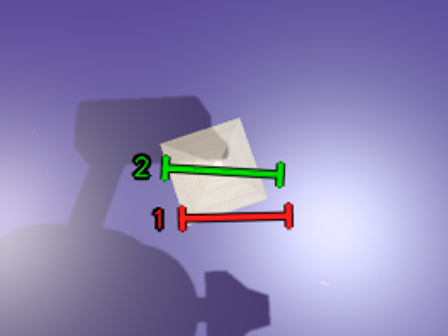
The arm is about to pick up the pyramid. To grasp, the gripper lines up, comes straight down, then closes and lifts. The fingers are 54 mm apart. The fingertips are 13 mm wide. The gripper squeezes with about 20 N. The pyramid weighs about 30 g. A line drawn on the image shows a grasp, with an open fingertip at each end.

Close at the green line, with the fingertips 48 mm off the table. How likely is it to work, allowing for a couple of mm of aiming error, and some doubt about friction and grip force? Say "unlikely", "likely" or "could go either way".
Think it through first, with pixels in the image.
Open fingertips: [165, 168] and [280, 174]
Way in: clear.
Between the pads: nothing. They close 5 mm short of it.
Answer: unlikely
